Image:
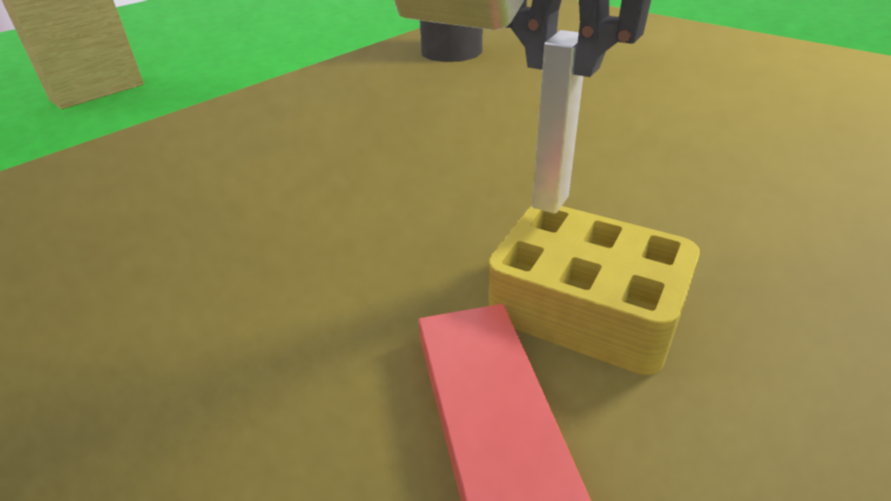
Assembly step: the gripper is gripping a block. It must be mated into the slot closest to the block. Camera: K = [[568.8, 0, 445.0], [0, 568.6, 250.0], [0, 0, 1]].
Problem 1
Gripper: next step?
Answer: It's lined up and straight, so guide it straight in.

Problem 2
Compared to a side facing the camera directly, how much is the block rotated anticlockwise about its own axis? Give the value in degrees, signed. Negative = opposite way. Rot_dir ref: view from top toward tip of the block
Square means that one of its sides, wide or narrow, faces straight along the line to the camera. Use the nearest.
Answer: -18
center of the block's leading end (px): (550, 202)
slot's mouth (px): (549, 219)
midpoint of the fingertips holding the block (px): (563, 67)
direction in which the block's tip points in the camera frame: [0.03, 0.79, 0.61]
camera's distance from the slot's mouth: 31.5 cm
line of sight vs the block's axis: 58°
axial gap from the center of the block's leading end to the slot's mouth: 11.4 mm
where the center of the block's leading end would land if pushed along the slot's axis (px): (548, 219)
